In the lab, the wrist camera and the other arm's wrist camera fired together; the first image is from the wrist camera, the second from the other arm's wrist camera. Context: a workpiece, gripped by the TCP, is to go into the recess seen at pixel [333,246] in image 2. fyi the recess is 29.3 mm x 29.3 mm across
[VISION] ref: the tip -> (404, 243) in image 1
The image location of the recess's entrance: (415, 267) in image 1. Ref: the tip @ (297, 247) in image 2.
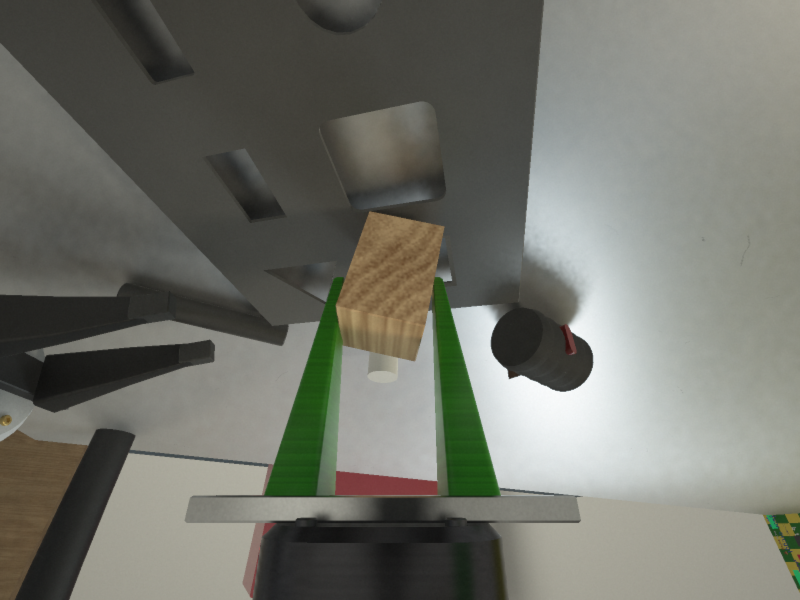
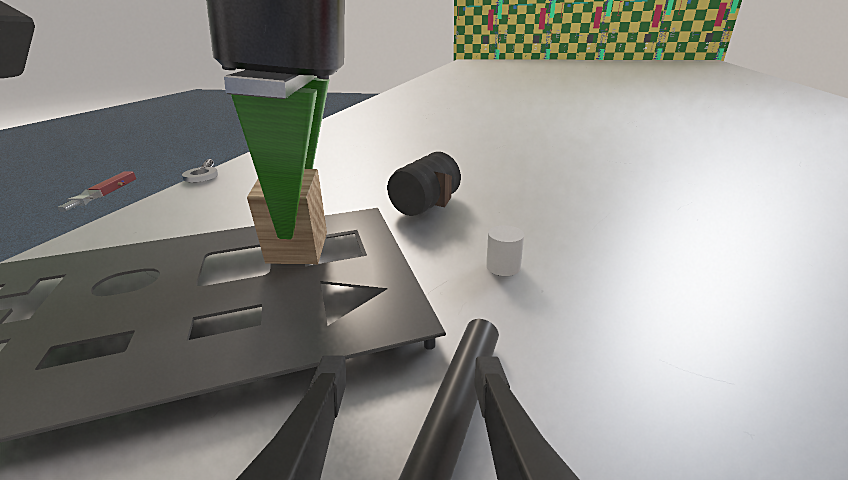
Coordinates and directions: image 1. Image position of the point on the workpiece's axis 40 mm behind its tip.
(380, 331)

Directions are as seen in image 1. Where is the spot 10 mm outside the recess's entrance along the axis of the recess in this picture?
(415, 285)

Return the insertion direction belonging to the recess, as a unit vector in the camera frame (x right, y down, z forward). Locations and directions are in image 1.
[0.03, -0.82, 0.58]

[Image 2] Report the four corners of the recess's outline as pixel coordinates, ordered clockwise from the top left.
(305, 239), (354, 231), (363, 254), (308, 264)

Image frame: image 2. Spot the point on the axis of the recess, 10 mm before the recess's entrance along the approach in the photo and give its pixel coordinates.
(330, 231)

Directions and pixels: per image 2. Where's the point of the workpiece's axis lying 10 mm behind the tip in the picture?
(294, 233)

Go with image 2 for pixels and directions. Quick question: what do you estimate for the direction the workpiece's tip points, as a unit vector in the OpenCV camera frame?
[-0.03, 0.78, 0.62]

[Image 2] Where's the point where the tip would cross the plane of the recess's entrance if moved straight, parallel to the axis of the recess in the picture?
(298, 253)

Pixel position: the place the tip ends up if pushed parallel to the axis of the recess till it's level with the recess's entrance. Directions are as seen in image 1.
(404, 236)

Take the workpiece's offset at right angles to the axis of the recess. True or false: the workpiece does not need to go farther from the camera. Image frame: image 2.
False

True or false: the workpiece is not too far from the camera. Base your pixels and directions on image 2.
True

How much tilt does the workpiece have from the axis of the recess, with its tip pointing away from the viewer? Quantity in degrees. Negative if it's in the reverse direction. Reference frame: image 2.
10

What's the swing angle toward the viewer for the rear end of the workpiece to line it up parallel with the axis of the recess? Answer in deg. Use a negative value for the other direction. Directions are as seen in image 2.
-10

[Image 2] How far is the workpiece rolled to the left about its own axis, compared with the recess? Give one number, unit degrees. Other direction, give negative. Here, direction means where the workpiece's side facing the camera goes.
17

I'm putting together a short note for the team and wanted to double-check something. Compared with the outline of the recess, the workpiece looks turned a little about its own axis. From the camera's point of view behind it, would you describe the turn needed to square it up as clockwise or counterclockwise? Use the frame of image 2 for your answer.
Counterclockwise

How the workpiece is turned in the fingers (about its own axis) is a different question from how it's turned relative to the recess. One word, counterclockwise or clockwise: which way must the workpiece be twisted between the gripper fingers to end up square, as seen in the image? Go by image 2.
counterclockwise

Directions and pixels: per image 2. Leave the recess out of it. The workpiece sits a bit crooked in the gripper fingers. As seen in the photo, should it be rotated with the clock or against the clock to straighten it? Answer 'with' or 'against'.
against

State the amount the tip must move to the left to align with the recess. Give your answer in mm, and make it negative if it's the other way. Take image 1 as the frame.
-5.0

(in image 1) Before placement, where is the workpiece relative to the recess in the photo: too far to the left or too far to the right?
It's too far to the left.

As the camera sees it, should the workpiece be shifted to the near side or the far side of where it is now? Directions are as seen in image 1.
the far side

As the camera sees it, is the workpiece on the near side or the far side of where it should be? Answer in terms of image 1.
the near side
